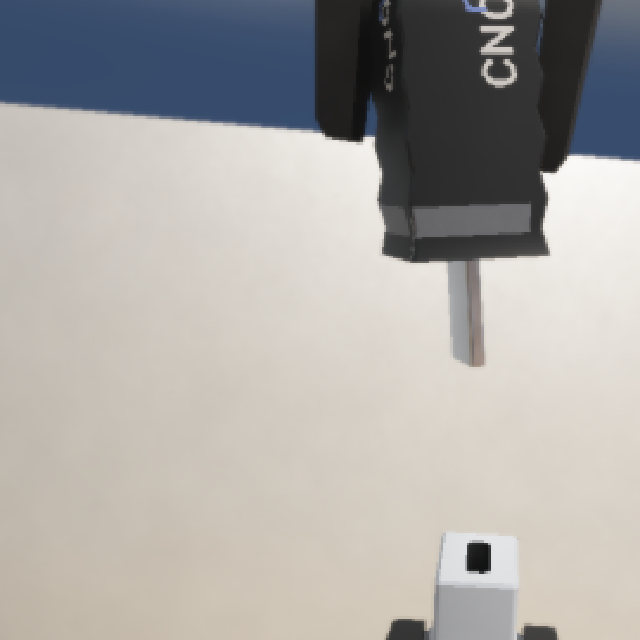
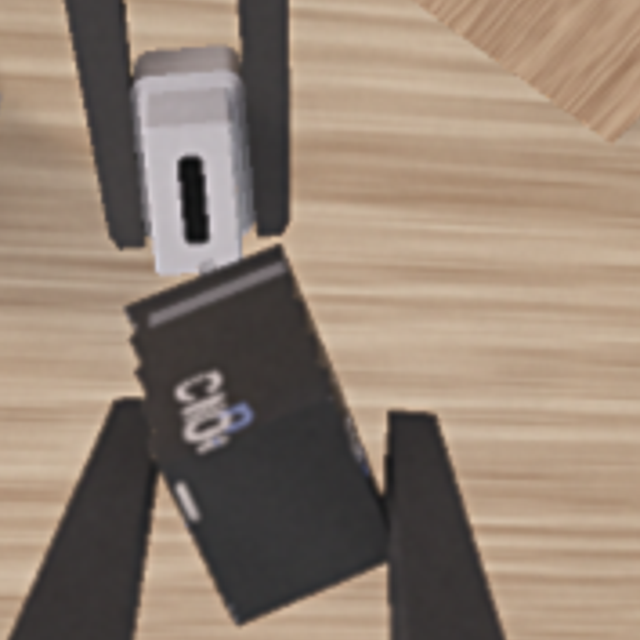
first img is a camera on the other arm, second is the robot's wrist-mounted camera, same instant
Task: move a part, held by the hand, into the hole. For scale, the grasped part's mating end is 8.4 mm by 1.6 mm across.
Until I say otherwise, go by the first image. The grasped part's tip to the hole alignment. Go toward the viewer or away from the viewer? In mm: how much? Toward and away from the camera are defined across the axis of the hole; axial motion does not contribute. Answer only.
Toward, 1.6 mm
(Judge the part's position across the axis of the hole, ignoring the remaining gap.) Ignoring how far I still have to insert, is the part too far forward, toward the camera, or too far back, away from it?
It's too far back.
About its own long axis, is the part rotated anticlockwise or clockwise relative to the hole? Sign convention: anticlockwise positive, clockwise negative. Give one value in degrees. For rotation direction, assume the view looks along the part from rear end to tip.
17
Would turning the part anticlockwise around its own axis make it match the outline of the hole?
No
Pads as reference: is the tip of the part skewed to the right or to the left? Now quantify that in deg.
Right, 10°
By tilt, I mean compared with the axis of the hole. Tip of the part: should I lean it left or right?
Left.
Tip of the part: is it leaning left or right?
Right.
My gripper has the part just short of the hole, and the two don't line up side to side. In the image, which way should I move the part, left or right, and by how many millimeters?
Right, 2.3 mm
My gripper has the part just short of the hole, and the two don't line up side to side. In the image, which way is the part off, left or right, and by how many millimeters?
Left, 2.3 mm
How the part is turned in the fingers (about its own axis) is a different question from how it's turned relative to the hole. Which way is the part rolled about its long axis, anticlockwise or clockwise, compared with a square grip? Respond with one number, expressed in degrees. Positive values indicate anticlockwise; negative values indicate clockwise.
23
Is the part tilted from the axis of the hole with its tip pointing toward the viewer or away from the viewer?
Toward
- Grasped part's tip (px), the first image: [468, 361]
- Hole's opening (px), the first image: [478, 556]
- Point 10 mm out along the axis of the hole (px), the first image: [483, 470]
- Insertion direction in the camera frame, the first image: [-0.08, 0.94, 0.32]
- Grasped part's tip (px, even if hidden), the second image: [221, 298]
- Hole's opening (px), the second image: [193, 200]
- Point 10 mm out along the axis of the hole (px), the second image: [193, 236]
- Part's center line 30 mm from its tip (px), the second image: [270, 470]
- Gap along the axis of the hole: 21.5 mm
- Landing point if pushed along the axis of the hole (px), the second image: [217, 213]
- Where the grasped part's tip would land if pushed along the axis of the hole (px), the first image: [458, 550]
